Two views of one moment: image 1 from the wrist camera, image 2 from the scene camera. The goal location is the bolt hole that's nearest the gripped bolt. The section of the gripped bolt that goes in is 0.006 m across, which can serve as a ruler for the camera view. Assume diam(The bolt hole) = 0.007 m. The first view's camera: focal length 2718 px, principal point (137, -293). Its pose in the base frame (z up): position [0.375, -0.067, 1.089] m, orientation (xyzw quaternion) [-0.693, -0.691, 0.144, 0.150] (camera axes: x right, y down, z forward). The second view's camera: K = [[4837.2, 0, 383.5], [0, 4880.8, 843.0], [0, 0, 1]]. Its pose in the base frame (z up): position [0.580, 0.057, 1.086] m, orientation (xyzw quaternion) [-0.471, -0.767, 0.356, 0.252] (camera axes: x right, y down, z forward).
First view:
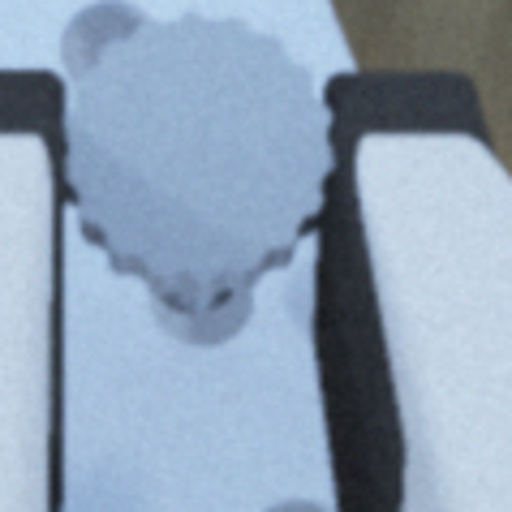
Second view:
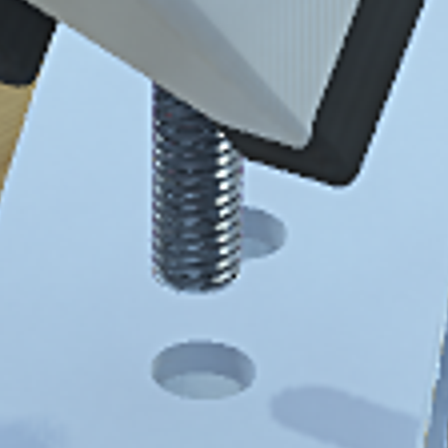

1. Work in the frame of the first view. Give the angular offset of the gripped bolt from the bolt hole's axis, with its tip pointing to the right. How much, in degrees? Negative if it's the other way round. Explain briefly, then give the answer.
Tip at (193, 268)
30 mm back along its center line: (197, 145)
If it were straight, that would be at (209, 144)
The difference has a component of 12.2 px to the left
At about 19.03 px/mm, that's 12.2 / 19.03 = 0.6 mm
Its tail end leans asin(0.6 / 30) = 1° that way, so its tip points to the right
So: 1
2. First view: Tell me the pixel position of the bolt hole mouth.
(201, 293)
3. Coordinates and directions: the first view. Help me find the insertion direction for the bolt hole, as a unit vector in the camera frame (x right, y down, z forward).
[-0.01, 0.41, 0.91]
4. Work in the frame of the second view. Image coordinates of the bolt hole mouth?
(203, 370)
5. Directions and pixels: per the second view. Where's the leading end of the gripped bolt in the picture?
(196, 272)
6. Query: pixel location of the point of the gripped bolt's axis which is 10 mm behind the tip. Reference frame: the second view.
(197, 136)
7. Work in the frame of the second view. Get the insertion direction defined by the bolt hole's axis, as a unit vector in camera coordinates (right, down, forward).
[-0.05, 0.78, 0.62]
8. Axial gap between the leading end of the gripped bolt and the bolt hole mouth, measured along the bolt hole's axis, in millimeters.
7.3 mm
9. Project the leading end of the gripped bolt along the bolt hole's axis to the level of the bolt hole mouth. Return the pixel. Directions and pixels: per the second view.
(193, 367)
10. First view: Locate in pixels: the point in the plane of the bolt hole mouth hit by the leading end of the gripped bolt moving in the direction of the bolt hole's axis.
(190, 293)
